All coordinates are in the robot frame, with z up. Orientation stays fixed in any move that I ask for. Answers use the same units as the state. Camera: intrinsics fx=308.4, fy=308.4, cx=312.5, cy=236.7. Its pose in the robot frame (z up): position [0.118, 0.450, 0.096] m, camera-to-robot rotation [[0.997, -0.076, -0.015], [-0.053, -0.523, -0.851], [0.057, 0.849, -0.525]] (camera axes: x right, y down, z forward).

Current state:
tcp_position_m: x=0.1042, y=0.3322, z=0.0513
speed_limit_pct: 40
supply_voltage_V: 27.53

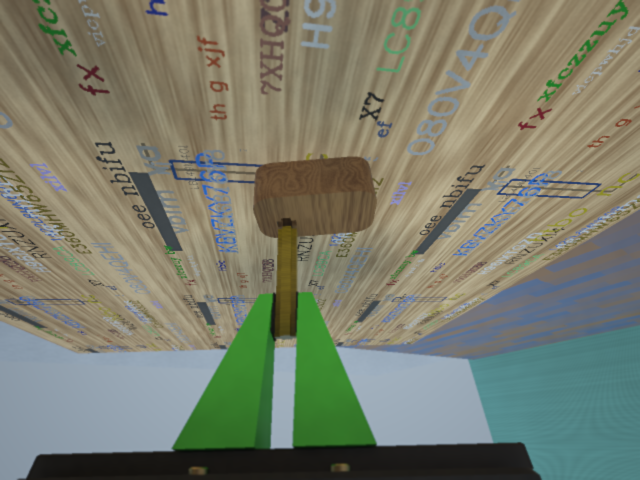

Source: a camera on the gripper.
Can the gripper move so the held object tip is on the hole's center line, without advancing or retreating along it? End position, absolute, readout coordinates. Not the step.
x=0.1042, y=0.3349, z=0.0513

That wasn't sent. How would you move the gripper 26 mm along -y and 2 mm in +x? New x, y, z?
x=0.1062, y=0.3062, z=0.0513

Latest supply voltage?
27.53 V
